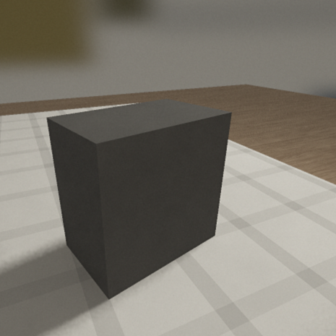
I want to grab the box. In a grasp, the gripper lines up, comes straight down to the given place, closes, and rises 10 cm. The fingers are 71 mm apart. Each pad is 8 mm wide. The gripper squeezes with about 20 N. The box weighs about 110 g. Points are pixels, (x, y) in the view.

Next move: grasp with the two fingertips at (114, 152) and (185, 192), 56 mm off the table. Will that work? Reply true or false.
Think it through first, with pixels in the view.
Way in: clear.
The fingers overlap it by 33 mm from their tips.
Width at the pads: 56 mm
Once gripped, the pads press on it head-on.
Weight: about 110 g
Center of mass: (142, 184), 1 mm horizontally from the middle of where it's gripped
The pads can hold that.
Answer: true
